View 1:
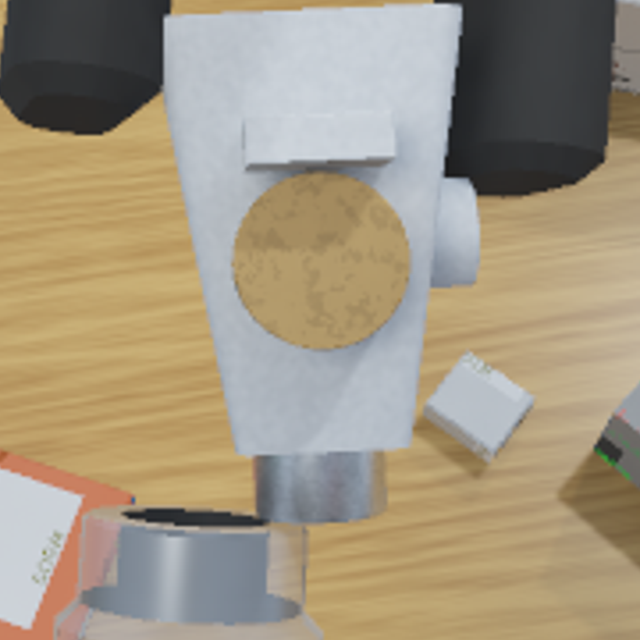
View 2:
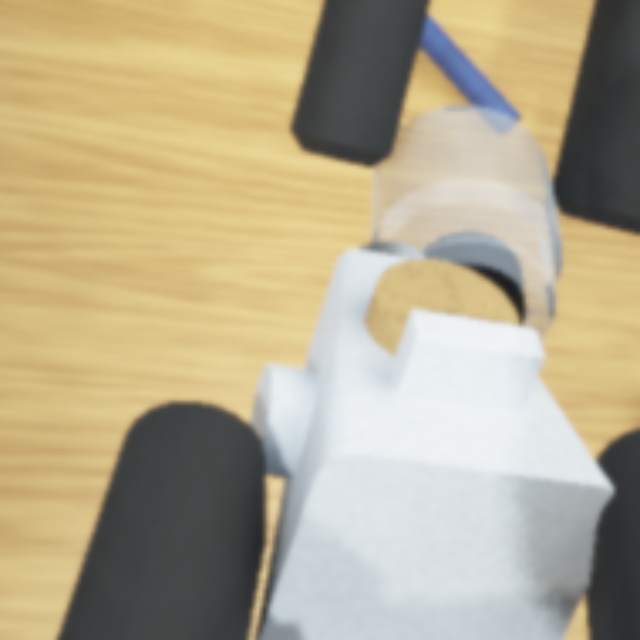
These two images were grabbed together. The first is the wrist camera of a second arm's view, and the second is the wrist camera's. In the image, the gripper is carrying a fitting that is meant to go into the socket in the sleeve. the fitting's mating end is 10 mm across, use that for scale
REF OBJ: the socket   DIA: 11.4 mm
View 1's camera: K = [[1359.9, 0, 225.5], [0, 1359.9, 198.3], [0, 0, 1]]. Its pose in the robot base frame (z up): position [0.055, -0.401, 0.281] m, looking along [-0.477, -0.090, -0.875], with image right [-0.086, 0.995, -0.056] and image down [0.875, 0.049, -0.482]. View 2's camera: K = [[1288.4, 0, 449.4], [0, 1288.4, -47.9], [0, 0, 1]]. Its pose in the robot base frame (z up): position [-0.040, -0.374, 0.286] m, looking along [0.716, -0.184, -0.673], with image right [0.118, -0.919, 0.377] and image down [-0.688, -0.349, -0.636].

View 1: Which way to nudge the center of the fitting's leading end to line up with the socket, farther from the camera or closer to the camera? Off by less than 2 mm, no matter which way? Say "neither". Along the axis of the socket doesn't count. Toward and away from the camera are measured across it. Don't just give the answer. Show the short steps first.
View 1: tip at x=321, y=513, socket at x=195, y=517
View 2: tip at x=382, y=281, socket at x=469, y=310
Let g be the gap along the axis, d the offset away from view 1's camera, and s the offset to the right in view 1
s ≈ 9.5 mm
In view 1 it looks 0.9 mm out along the axis: 0.99 g + 0.11 d = 0.9
In view 2 it looks -3.2 mm out along the axis: 0.64 g + 0.71 d - 0.31 s = -3.2
Solving: g = 1.1 mm, d = -1.3 mm
Final answer: neither
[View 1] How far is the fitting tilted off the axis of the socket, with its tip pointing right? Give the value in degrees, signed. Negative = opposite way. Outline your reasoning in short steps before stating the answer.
Tip at x=321, y=513
30 mm back along its center line: x=300, y=116
If it were straight, that would be at x=341, y=119
The difference has a component of 41.0 px left
At about 12.99 px/mm, that's 41.0 / 12.99 = 3.2 mm
Its back end leans asin(3.2 / 30) = 6° that way, so its tip points right
Final answer: +6
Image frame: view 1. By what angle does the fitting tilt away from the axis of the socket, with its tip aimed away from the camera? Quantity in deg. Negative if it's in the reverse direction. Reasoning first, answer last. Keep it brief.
If it were straight, the fitting would be seen about 84° from end-on
It's seen about 81° from end-on
Its back end leans 84 - 81 = 3° closer to the camera, so its tip points farther from the camera
Final answer: +3
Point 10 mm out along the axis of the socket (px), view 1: x=203, y=385
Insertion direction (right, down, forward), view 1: [-0.06, 0.99, -0.12]
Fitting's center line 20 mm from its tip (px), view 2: x=406, y=433
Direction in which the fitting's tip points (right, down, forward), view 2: [-0.15, -0.39, 0.91]
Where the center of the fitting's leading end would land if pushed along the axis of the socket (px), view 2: x=382, y=274
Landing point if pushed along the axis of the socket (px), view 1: x=320, y=528
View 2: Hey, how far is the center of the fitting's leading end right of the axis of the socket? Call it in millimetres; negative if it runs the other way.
-8.4
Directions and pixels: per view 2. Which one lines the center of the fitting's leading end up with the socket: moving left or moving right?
Right
